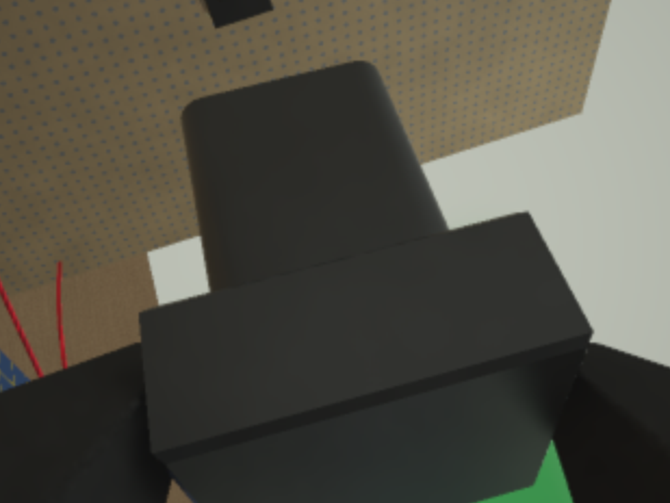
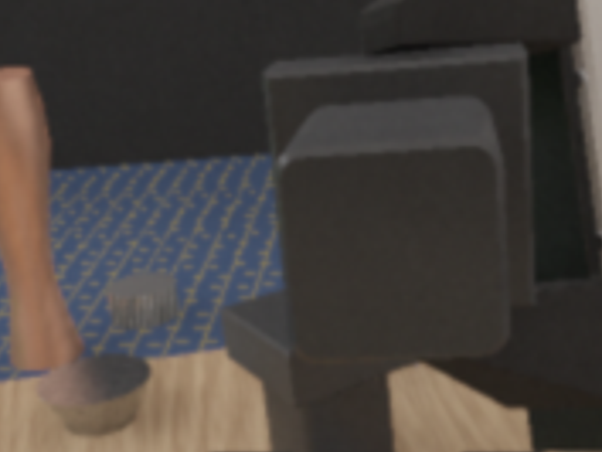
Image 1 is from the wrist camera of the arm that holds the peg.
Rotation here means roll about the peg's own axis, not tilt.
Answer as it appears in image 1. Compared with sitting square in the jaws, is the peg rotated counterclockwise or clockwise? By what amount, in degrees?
5° counterclockwise
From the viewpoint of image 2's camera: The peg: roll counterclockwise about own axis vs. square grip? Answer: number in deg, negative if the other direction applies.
-5
